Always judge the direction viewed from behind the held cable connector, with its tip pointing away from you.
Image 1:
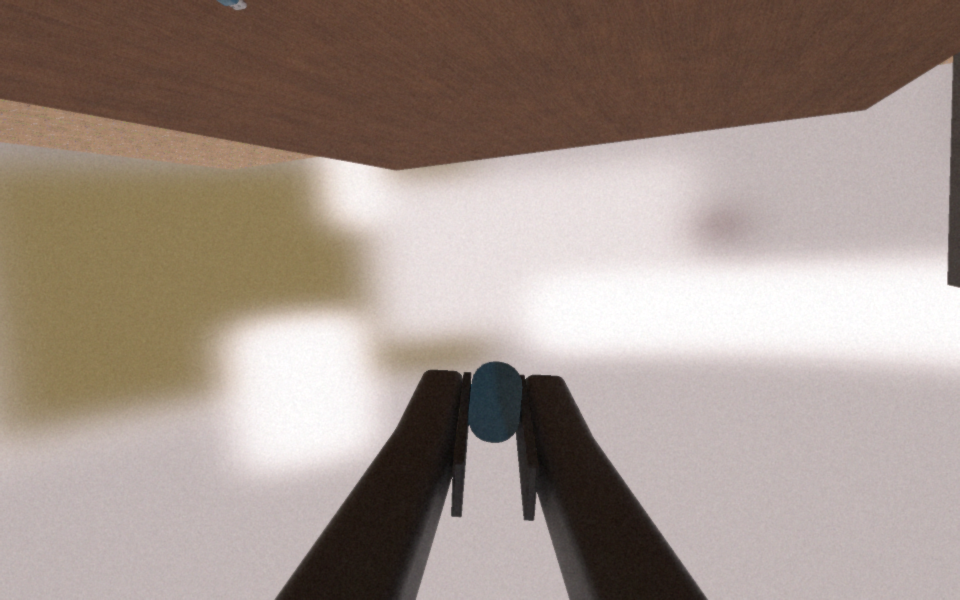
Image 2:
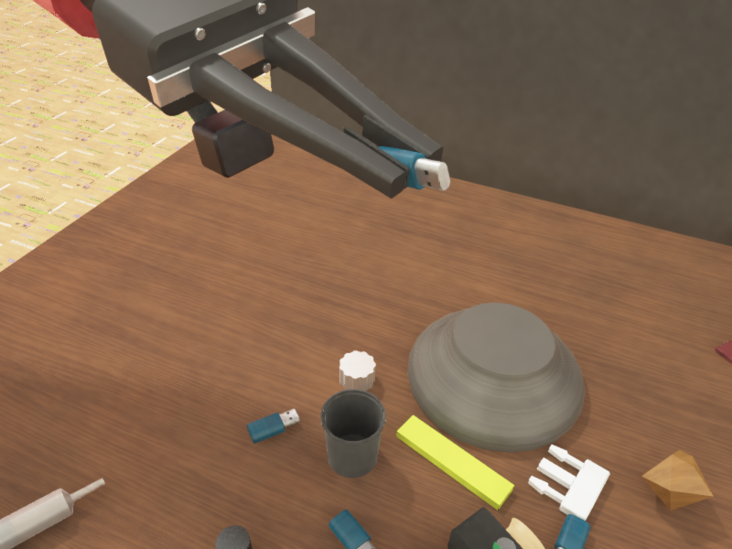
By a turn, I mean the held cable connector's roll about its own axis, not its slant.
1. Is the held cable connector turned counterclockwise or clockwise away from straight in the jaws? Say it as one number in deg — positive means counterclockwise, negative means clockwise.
-3
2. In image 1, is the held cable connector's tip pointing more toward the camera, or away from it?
Away
